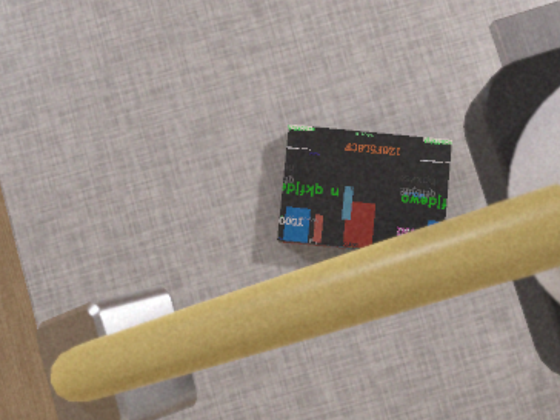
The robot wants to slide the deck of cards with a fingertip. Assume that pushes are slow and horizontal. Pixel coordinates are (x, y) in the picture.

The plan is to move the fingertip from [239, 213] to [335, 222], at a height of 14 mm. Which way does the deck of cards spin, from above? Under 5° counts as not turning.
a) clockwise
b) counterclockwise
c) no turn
b
